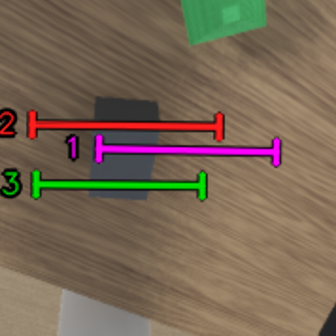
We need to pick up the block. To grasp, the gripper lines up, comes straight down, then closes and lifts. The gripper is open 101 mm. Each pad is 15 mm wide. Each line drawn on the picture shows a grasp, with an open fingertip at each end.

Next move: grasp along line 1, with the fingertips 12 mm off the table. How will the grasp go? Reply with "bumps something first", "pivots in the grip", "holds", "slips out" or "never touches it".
bumps something first
